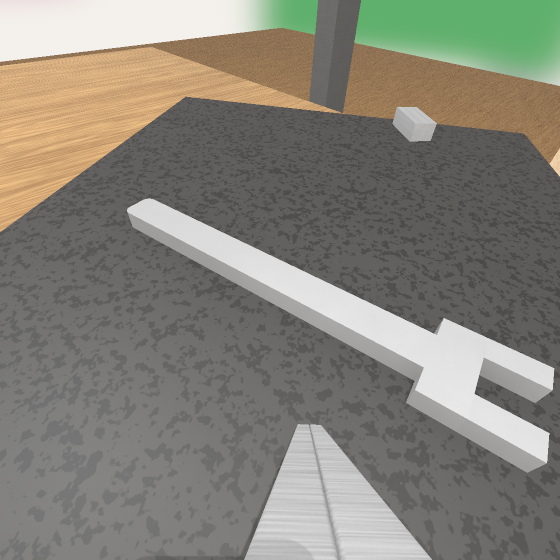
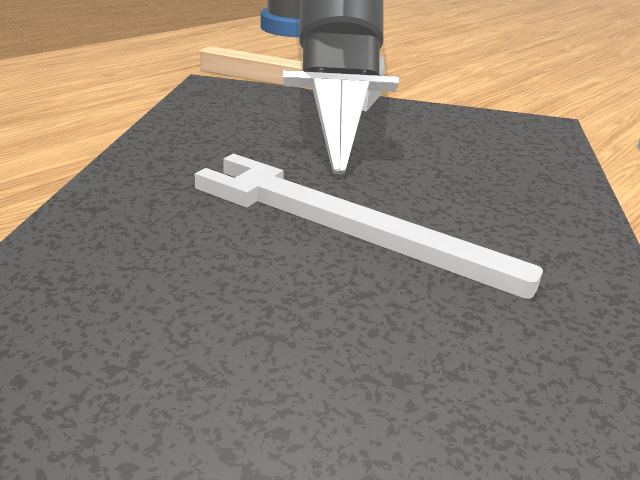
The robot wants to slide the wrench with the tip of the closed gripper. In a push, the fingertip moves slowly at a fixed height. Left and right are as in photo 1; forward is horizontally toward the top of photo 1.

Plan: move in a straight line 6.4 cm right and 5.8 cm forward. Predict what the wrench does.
It slides, and turns counterclockwise by about 15° (seen from above).
